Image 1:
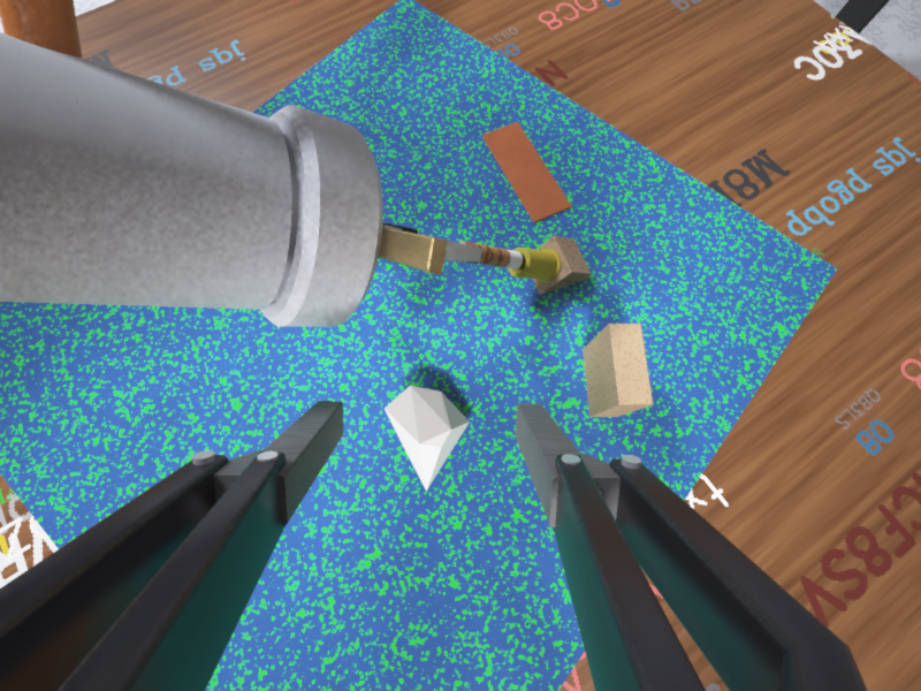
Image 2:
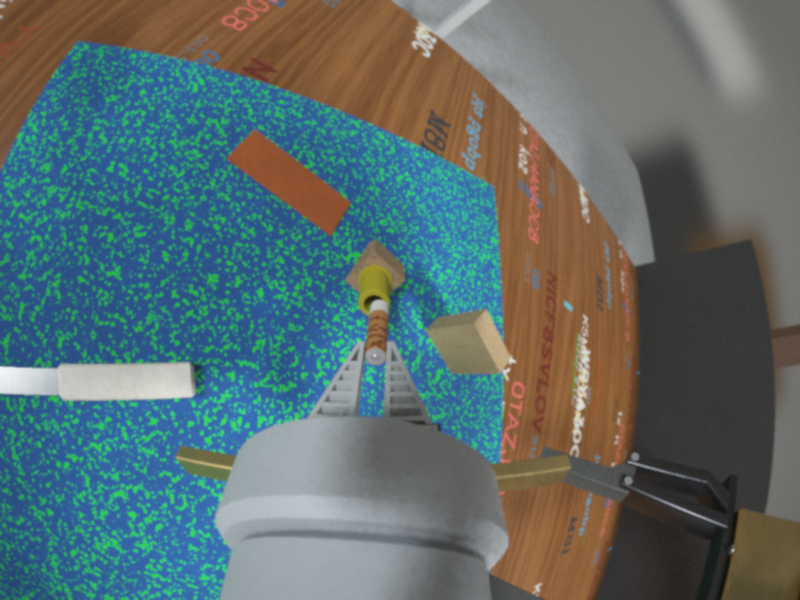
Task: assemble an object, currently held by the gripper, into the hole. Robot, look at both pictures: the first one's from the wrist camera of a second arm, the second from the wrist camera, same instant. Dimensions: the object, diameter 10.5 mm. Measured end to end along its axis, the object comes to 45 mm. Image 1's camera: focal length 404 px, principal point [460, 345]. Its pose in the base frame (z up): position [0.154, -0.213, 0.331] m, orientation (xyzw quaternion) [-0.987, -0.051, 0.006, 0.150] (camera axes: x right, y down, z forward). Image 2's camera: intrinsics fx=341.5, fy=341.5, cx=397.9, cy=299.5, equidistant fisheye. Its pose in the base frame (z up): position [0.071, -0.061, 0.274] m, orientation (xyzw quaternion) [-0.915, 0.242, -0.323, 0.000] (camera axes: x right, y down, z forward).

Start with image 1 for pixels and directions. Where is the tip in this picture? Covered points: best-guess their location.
[516, 260]

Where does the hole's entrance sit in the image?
[518, 262]

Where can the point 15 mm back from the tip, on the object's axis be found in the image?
[498, 257]

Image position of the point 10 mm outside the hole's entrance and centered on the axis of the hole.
[507, 261]

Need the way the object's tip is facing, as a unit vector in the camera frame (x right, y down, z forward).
[0.76, -0.03, 0.65]

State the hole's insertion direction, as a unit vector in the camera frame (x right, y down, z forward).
[0.74, -0.07, 0.67]

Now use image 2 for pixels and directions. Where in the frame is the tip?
[379, 307]

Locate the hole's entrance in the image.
[374, 304]

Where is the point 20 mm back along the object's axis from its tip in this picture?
[377, 327]

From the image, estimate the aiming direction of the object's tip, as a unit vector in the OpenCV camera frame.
[0.00, -0.49, 0.87]

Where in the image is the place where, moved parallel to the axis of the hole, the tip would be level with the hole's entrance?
[379, 301]

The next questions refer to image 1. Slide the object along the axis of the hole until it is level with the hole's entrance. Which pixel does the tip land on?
[522, 261]

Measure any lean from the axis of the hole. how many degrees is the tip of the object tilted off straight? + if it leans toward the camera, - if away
+2°

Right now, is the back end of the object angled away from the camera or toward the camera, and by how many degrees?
Away from the camera, 2 degrees

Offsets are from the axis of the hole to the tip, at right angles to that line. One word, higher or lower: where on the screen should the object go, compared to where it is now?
lower

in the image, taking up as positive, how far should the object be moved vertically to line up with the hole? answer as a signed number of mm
-1.1 mm

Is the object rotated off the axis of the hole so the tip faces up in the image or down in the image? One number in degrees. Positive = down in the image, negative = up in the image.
2

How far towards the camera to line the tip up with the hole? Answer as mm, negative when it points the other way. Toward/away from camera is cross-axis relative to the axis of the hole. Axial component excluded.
-3.5

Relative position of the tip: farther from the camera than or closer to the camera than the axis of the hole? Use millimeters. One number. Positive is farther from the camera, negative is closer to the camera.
-3.5

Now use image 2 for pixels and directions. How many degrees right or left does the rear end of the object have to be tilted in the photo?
2° right.

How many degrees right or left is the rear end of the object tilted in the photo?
2° left.
